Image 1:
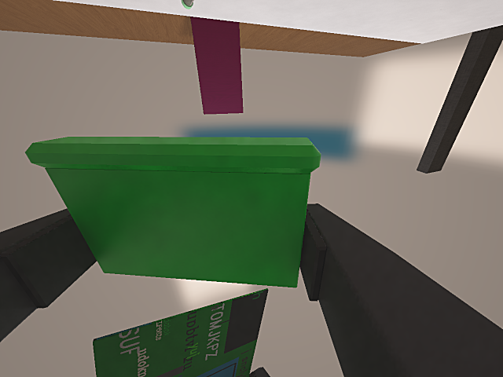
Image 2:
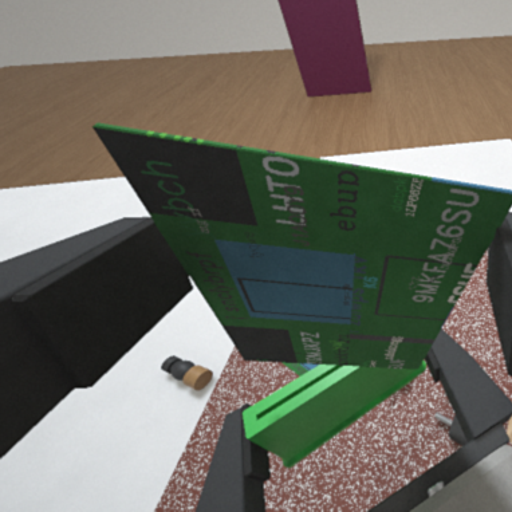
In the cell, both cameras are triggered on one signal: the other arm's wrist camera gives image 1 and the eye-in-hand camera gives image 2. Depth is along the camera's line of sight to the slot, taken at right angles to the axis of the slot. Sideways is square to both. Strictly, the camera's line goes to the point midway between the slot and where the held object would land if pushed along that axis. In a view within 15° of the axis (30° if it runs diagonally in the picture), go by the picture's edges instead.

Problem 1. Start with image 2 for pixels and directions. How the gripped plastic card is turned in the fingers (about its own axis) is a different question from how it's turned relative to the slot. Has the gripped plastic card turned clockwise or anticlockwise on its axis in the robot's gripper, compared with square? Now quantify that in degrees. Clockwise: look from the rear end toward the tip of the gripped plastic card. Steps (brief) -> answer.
Across its tip, its midline runs from (250,359) to (413,368)
Square in the fingers, that would run from (249,360) to (414,367)
So it's rolled about 0°
Answer: 0°

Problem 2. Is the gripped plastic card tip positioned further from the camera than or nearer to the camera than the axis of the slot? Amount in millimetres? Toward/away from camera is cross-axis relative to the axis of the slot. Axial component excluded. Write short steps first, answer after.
Image 2: tip at (335,364), slot at (338,366)
Image 1: tip at (199,308), slot at (200,268)
Let g be the gap along the axis, d the offset away from image 2's camera, and s the offset to the right in image 2
s ≈ -0.3 mm
In image 2 it looks 1.1 mm out along the axis: 0.45 g + 0.89 d = 1.1
In image 1 it looks 12.2 mm out along the axis: 0.69 g - 0.57 d - 0.45 s = 12.2
Solving: g = 13.1 mm, d = -5.4 mm
Answer: nearer, 5.4 mm

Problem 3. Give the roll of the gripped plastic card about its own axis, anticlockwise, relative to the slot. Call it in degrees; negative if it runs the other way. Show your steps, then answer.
Across its tip, its midline runs from (250,359) to (413,368)
Matched to the slot, that would run from (244,413) to (404,326)
So it's rolled about 32° clockwise
Answer: -32

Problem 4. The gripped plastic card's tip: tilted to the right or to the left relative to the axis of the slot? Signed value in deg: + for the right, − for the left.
-8

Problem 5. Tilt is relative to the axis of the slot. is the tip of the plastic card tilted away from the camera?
yes
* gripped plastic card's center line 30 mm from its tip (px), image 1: (193,370)
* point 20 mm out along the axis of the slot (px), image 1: (208,305)
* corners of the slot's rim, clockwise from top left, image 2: (257,413), (402,323), (404,327), (258,419)
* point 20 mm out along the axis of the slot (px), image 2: (323,341)
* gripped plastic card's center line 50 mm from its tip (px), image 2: (333,290)
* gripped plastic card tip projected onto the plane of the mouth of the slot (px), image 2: (344,379)
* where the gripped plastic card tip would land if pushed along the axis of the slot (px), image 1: (192,282)
